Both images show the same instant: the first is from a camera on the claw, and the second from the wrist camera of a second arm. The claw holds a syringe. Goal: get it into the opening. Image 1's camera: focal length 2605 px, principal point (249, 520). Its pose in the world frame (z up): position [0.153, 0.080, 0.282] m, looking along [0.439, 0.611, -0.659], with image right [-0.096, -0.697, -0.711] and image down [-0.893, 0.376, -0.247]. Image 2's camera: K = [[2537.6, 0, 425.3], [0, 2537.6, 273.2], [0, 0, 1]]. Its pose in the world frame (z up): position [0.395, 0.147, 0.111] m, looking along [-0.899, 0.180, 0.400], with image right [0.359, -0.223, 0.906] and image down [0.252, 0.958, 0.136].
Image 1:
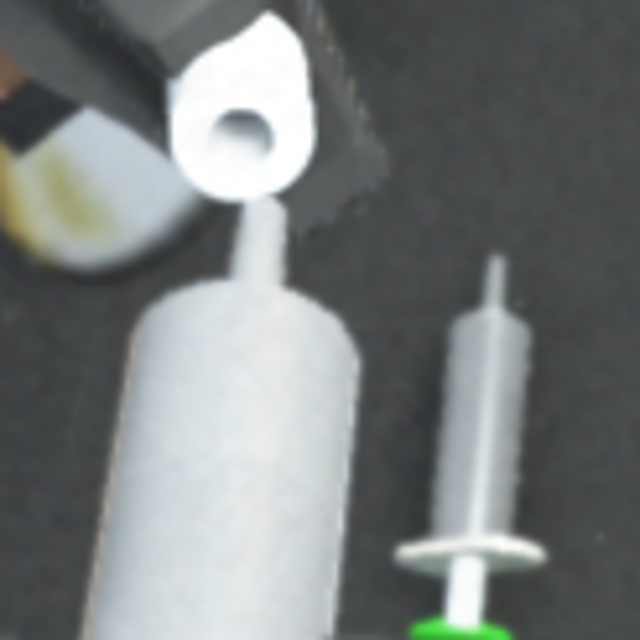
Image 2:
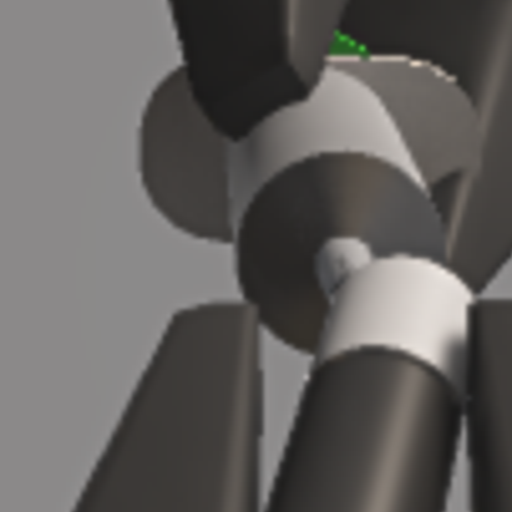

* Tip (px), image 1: (264, 213)
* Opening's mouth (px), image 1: (241, 139)
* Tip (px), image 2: (353, 298)
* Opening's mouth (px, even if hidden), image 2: (406, 322)
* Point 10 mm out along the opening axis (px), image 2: (426, 247)
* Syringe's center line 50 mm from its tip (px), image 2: (314, 164)
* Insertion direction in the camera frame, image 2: [-0.12, 0.47, -0.87]
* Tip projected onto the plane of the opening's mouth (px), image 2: (344, 328)
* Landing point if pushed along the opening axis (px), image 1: (262, 187)
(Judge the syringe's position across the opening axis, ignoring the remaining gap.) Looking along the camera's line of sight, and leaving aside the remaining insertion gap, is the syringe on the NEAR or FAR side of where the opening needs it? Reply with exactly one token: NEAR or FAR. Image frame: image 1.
FAR
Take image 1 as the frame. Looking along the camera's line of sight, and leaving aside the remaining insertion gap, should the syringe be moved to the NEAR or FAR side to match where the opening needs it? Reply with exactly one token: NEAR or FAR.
NEAR
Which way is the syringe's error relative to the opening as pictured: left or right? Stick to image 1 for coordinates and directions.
Right
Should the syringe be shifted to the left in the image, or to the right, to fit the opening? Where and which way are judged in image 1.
It should be shifted to the left.
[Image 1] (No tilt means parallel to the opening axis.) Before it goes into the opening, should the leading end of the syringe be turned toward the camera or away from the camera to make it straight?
away
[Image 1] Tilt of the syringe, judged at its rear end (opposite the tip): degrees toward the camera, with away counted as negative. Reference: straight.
-19°
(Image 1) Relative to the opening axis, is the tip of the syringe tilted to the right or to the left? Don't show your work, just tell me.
Right
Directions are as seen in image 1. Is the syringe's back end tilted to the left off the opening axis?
Yes
